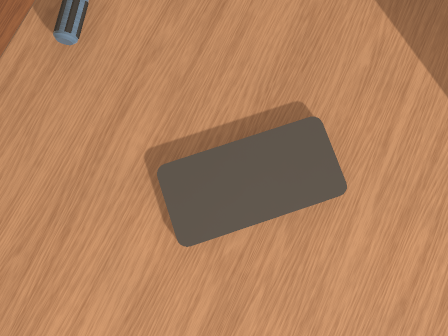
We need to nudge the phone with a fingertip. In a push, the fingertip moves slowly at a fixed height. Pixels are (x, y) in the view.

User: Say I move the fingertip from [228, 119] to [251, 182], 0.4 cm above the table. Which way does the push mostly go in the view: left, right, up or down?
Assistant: down

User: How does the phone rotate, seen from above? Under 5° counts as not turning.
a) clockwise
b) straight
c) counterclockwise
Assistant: b
